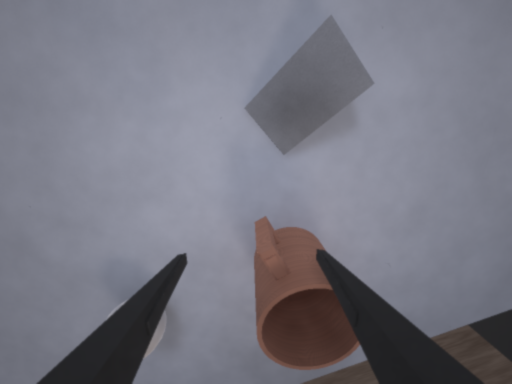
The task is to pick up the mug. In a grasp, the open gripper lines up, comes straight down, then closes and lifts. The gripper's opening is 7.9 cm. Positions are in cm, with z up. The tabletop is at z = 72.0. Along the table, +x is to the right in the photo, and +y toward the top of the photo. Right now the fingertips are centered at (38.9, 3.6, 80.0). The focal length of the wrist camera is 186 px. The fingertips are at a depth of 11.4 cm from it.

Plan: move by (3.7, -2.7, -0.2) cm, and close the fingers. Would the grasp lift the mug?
No

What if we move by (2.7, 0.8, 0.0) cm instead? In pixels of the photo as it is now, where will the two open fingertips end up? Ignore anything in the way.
(231, 246) and (361, 242)

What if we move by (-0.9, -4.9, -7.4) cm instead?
(205, 255) and (279, 253)

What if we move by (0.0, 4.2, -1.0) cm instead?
(185, 187) and (316, 184)

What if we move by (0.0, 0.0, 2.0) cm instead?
(174, 281) and (328, 276)

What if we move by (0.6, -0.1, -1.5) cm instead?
(202, 245) and (317, 242)

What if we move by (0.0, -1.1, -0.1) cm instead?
(189, 272) and (313, 267)

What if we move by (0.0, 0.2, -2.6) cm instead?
(198, 233) and (304, 230)

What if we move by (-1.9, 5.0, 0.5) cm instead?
(135, 178) and (290, 175)
